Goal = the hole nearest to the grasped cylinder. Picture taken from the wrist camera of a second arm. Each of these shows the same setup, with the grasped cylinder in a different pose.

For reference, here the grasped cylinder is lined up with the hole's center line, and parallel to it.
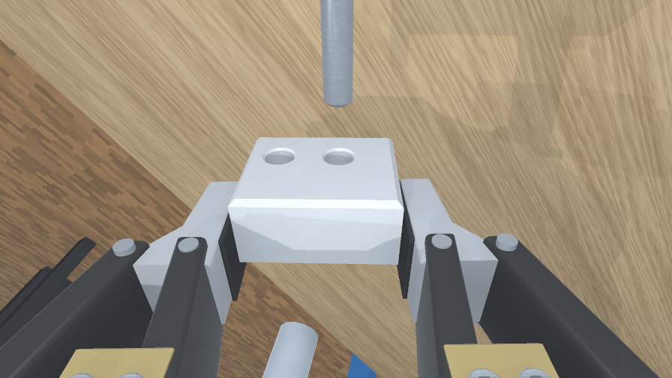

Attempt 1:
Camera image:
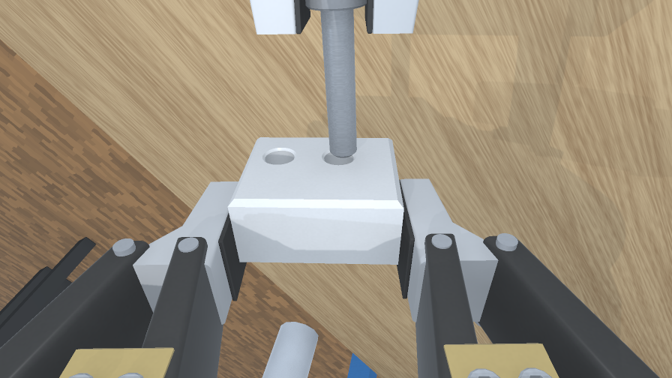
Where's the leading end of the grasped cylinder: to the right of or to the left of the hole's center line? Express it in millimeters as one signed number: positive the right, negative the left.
1.4

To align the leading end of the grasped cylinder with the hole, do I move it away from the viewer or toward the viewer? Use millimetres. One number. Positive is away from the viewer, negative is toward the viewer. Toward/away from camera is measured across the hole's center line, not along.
0.8

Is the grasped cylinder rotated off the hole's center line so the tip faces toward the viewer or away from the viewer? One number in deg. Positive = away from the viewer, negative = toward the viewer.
-1
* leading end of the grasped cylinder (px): [343, 152]
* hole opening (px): [338, 156]
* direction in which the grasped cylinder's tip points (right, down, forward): [0.05, 0.82, 0.56]

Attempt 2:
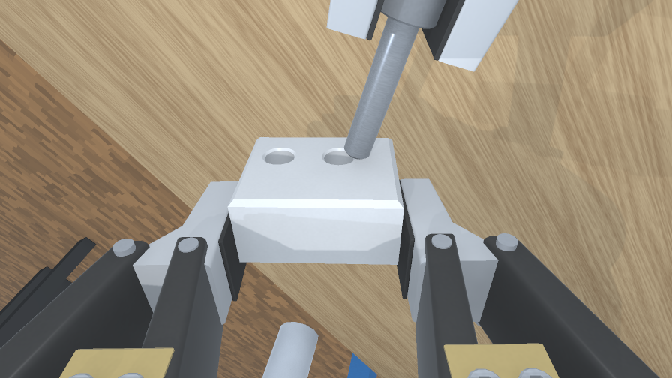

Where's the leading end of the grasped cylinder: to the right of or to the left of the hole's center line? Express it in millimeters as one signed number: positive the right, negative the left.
5.1

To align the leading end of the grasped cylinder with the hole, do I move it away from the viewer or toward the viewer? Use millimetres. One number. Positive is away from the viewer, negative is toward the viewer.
0.0

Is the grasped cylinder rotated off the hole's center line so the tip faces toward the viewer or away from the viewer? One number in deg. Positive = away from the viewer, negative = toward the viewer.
4
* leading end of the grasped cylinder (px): [355, 153]
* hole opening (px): [338, 156]
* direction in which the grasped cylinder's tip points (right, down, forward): [-0.26, 0.75, 0.61]
